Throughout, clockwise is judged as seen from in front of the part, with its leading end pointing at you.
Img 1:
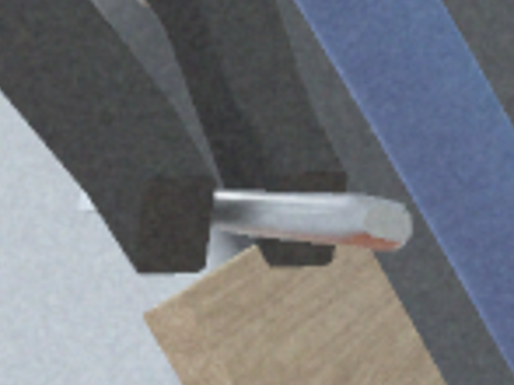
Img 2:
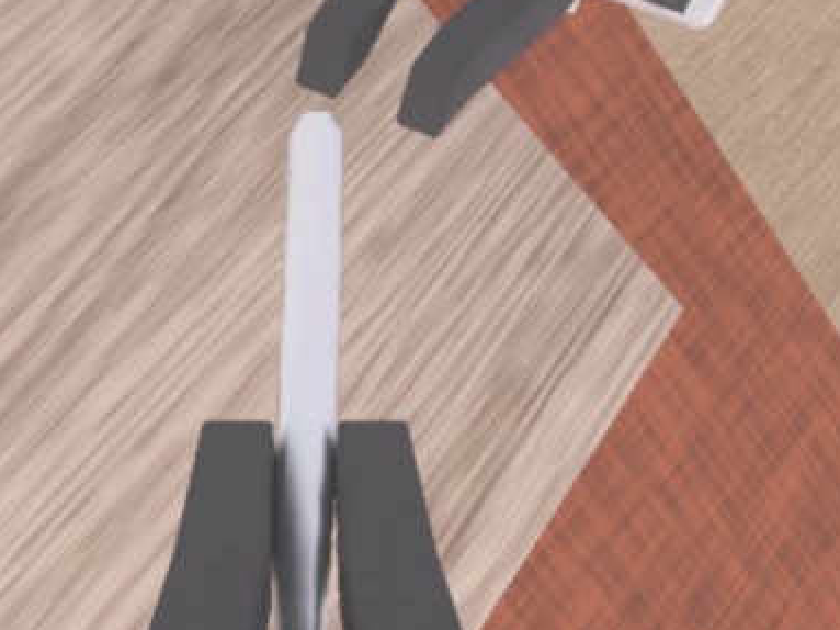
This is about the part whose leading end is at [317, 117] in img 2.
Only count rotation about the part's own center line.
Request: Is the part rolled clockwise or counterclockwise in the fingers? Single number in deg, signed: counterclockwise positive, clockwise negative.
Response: -13.1

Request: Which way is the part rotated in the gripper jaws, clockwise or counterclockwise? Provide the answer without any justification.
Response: clockwise

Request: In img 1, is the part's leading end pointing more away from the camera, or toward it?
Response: toward
